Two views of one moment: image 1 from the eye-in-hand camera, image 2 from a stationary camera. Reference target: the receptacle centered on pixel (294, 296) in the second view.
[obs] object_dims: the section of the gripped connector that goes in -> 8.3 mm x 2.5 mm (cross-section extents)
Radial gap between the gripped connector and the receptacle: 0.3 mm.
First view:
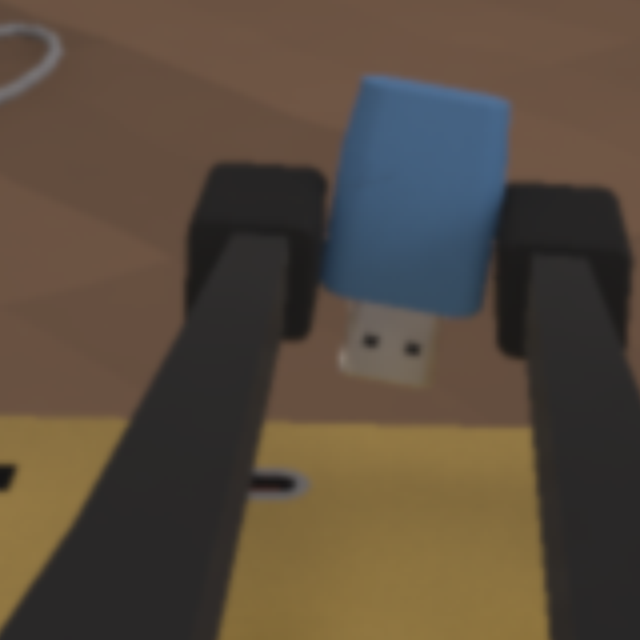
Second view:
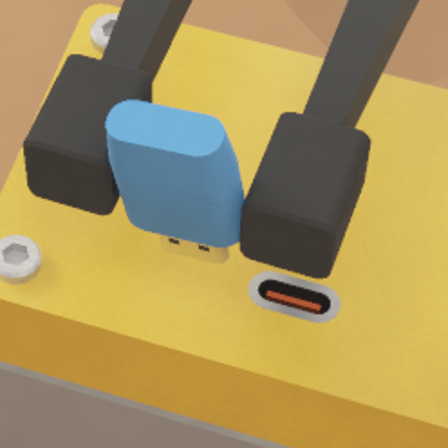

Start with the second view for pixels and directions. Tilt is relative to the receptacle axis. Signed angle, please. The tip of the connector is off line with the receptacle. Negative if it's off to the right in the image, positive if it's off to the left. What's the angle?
-9.6°
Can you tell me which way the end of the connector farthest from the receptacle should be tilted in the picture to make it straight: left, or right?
Right
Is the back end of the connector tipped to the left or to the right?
left
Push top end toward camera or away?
away
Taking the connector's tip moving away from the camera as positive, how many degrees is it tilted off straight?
4.7°
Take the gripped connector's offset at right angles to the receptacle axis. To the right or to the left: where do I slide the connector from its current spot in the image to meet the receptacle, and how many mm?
To the right, 12.2 mm
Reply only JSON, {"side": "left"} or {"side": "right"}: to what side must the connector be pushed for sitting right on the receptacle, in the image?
{"side": "right"}
